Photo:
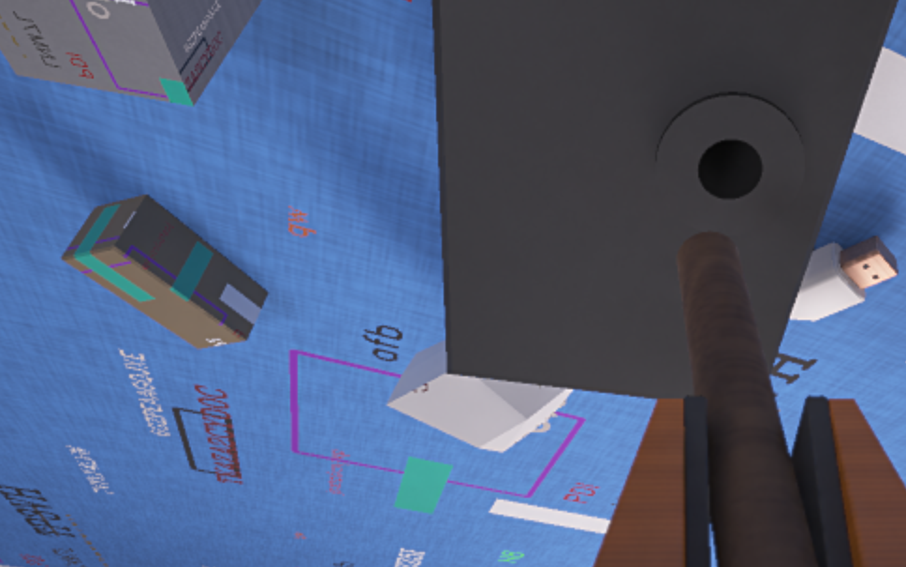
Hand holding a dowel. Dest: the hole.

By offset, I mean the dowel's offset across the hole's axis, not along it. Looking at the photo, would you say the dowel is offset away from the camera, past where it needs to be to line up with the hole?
No

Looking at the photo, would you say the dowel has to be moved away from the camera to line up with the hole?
Yes

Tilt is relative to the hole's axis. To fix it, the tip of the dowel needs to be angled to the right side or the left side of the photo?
It needs to be angled to the right side.

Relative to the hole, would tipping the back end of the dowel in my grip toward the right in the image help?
No

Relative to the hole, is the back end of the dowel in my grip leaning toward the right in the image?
Yes

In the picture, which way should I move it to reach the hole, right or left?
right

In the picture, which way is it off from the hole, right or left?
left
